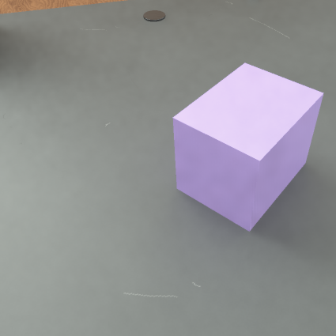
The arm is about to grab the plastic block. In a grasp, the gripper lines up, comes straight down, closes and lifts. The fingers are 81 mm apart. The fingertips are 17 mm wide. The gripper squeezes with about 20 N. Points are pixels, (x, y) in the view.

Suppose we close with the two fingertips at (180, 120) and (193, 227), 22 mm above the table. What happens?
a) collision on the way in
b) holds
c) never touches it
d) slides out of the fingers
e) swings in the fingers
d
